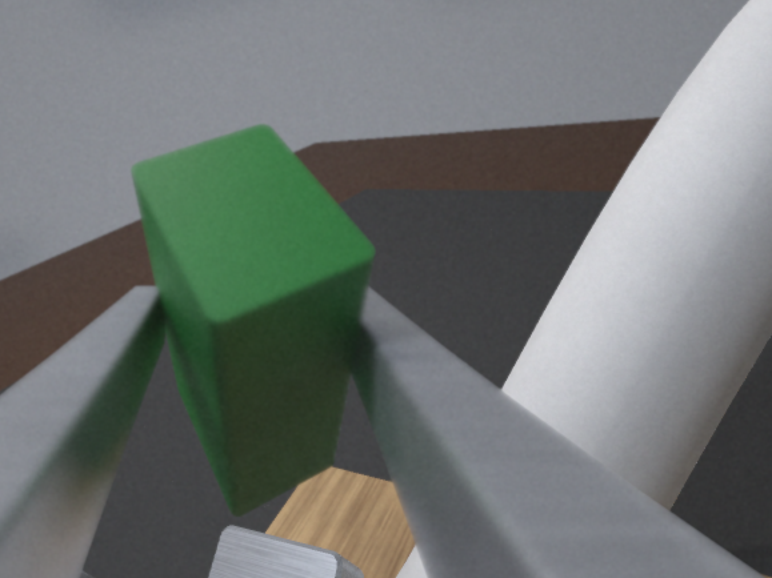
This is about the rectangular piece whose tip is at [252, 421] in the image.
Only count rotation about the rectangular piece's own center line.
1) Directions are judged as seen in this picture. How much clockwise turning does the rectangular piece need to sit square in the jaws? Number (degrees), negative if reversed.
26

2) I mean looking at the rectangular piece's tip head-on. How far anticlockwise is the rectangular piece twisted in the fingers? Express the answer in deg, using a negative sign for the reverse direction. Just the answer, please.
-26

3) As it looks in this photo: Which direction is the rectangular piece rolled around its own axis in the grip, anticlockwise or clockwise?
anticlockwise
